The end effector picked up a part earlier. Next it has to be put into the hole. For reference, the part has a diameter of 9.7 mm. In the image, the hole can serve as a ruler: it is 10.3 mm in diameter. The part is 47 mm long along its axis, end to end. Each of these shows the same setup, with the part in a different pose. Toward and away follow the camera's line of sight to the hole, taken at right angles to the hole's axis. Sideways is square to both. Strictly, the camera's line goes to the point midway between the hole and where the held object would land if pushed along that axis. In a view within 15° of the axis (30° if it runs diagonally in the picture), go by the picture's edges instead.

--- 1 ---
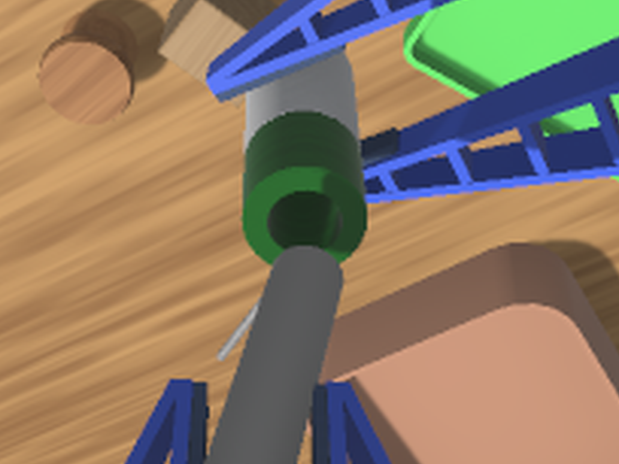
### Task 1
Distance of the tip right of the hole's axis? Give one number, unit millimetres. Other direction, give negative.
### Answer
0
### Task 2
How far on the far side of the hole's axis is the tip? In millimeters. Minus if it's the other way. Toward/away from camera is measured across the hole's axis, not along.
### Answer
2
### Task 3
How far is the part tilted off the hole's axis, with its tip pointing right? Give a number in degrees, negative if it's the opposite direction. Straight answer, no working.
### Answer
10
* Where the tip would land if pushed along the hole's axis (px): (307, 235)
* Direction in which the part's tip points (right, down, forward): [0.18, -0.59, 0.78]

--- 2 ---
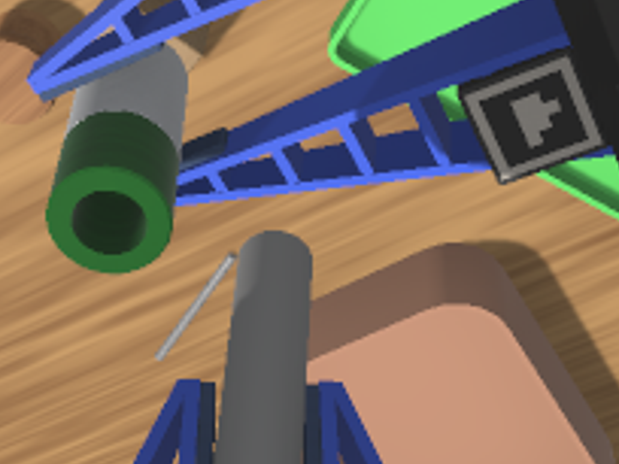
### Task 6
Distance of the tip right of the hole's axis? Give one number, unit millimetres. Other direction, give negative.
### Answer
22
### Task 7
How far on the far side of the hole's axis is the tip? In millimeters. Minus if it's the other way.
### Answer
-3
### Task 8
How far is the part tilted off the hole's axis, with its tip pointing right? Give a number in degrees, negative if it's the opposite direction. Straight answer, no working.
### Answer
3
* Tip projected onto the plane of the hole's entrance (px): (275, 222)
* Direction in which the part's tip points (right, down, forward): [0.05, -0.68, 0.73]

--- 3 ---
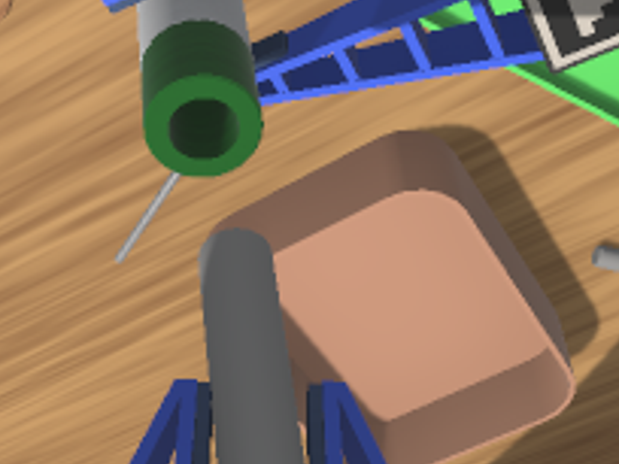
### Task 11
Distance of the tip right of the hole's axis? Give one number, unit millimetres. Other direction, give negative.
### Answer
2
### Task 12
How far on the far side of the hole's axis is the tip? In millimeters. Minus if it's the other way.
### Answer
3
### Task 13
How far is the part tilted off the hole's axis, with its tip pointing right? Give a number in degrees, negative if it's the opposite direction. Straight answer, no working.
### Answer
0
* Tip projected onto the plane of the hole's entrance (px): (220, 143)
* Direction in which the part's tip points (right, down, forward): [-0.10, -0.69, 0.71]

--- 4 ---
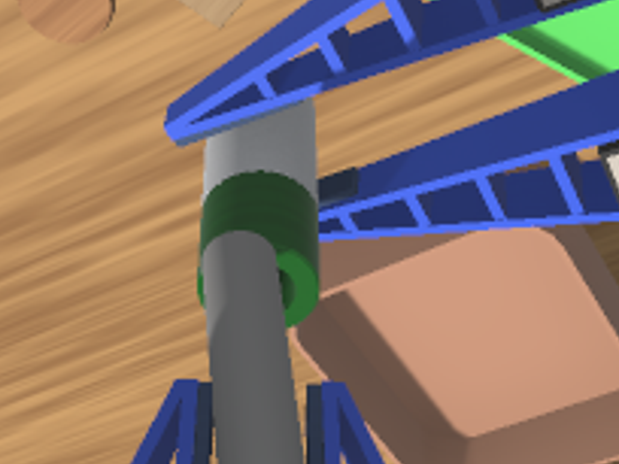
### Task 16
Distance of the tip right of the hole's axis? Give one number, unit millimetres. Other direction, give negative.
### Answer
-3
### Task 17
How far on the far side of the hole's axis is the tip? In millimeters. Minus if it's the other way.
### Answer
-10
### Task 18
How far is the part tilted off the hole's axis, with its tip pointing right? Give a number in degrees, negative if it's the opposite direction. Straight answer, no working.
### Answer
-5
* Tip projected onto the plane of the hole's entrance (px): (239, 236)
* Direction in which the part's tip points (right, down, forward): [-0.08, -0.68, 0.73]

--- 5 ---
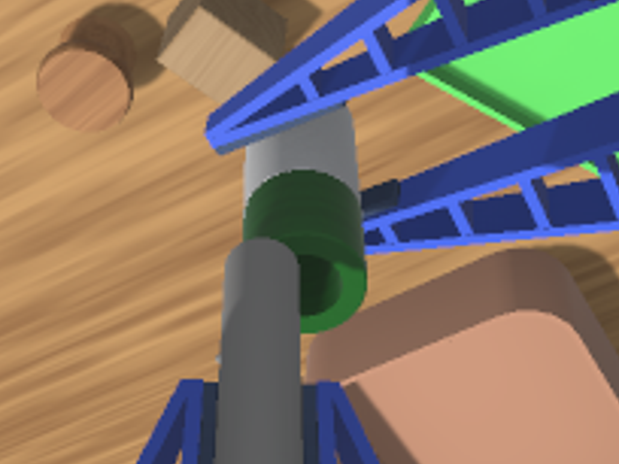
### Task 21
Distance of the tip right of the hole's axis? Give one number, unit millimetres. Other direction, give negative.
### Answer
-6
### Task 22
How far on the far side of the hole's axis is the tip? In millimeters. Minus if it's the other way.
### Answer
-5
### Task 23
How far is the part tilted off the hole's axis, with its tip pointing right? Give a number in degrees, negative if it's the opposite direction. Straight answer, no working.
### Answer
0
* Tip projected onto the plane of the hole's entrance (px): (261, 255)
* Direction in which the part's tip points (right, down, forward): [0.00, -0.64, 0.77]

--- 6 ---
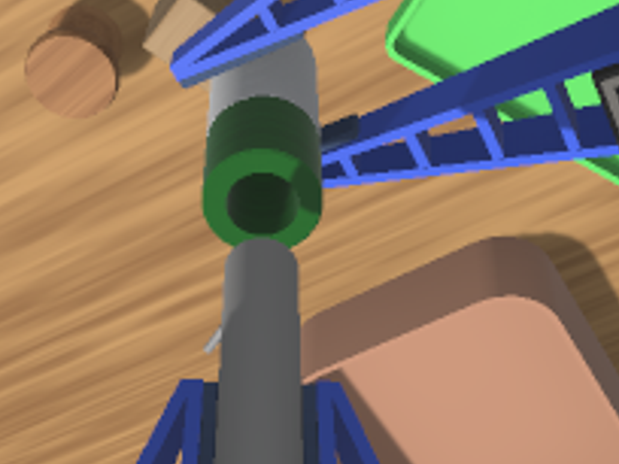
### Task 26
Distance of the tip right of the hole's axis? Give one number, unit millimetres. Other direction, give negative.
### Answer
0
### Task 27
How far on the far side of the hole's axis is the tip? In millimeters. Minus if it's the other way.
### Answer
0
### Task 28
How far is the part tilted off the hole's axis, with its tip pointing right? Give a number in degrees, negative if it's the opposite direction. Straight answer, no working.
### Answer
0
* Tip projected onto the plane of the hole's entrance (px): (262, 204)
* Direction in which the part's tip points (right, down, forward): [0.00, -0.64, 0.77]

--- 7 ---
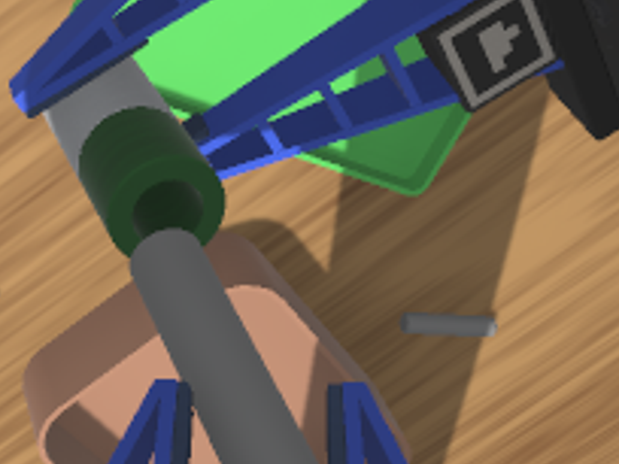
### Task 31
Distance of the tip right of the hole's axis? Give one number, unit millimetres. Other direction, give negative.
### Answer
-3
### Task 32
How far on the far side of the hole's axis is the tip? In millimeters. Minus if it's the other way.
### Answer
-4
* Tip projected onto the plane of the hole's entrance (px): (135, 207)
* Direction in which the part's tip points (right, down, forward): [-0.36, -0.68, 0.64]

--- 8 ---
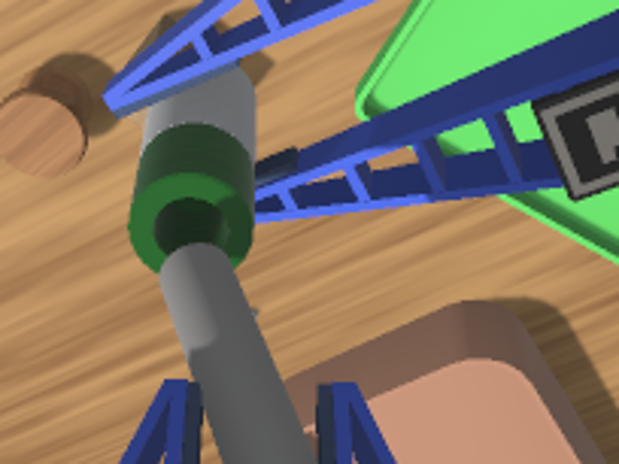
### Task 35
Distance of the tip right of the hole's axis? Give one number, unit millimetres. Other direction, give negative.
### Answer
1
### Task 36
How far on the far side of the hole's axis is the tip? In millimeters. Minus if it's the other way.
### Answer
1
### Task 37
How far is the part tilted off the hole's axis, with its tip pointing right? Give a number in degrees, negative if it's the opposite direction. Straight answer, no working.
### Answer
-15
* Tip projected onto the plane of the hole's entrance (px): (197, 238)
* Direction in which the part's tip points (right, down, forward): [-0.25, -0.60, 0.76]
